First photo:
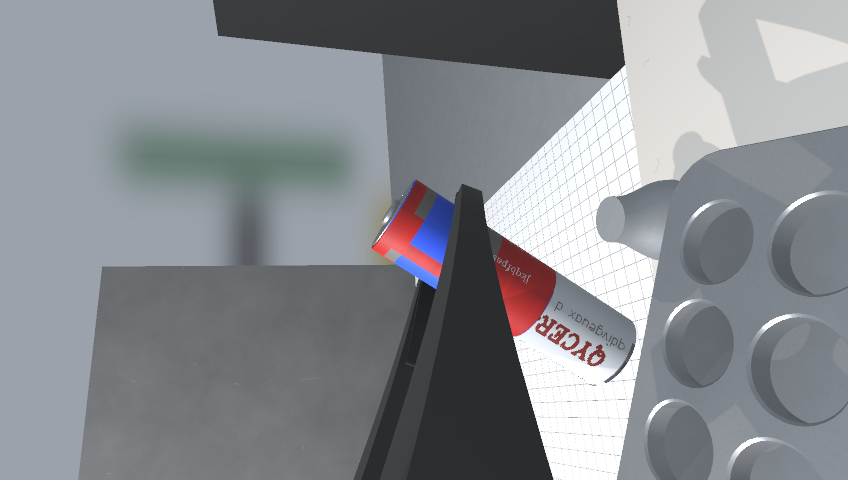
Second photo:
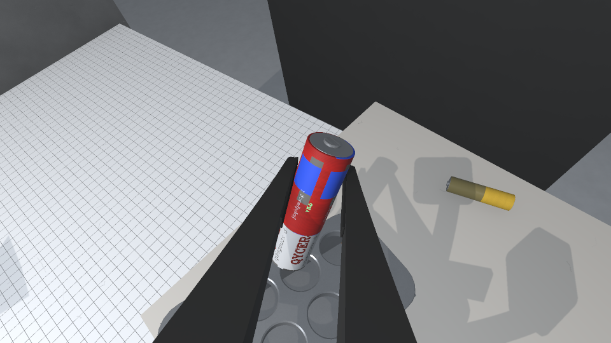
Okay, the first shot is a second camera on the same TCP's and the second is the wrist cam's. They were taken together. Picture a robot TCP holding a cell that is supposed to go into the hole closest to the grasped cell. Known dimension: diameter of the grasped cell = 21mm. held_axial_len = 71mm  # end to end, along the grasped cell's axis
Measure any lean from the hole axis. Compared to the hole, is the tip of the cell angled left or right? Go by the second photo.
Left.
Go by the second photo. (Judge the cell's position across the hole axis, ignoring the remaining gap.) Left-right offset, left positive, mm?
7 mm
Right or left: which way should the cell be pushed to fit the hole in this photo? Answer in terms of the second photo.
It should be pushed to the right.
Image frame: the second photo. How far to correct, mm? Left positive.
-7 mm
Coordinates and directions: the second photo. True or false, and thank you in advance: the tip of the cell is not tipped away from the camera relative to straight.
True
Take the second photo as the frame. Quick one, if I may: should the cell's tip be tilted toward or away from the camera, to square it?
Away
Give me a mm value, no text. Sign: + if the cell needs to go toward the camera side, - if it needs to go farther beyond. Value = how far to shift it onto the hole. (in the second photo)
-2
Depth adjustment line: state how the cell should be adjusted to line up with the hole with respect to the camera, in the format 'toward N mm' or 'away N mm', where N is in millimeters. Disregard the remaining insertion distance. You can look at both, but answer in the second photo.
away 2 mm
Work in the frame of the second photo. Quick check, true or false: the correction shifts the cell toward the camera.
False
